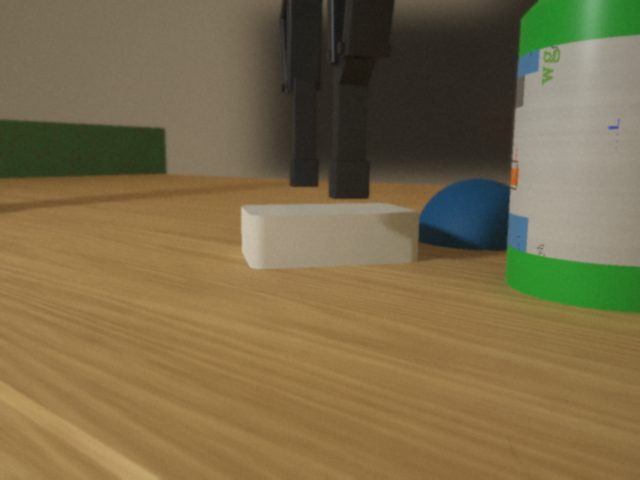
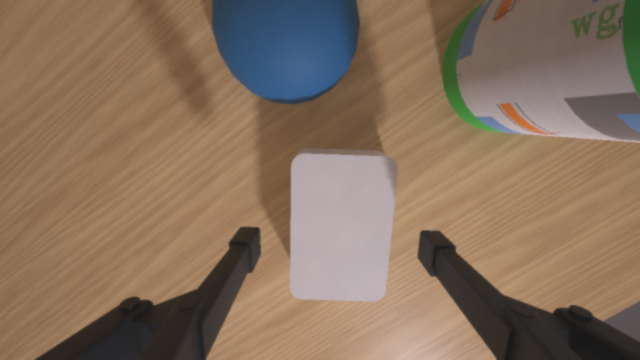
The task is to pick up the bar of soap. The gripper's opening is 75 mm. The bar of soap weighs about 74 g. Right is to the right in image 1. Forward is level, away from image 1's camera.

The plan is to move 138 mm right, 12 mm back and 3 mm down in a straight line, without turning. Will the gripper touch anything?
Yes.
